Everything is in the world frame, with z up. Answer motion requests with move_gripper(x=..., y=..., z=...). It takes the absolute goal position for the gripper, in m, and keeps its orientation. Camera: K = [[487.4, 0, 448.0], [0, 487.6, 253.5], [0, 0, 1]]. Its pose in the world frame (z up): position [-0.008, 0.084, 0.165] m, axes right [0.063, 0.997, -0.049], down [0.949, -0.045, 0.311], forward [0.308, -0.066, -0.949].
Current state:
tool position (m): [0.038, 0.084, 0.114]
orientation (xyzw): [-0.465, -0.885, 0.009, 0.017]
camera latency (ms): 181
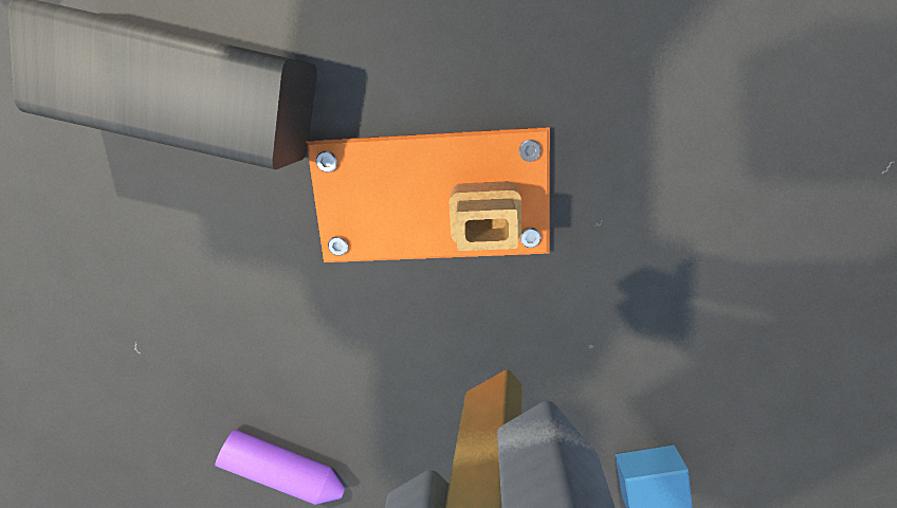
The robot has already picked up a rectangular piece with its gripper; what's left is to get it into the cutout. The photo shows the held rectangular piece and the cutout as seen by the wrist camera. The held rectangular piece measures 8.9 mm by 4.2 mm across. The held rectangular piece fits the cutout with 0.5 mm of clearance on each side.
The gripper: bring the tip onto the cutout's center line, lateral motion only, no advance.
move_gripper(x=0.023, y=0.085, z=0.114)
